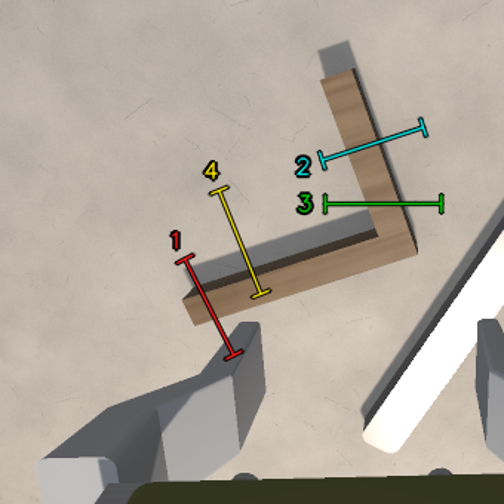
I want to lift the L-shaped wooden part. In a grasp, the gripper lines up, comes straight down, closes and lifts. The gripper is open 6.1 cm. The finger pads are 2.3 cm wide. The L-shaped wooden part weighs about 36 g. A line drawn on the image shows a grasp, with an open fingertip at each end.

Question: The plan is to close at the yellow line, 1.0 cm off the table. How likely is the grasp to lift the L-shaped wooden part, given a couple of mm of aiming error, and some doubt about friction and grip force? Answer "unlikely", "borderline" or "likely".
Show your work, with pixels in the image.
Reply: Open fingertips: [219, 190] and [260, 293]
Way in: a finger hits the L-shaped wooden part at [239, 311].
Answer: unlikely
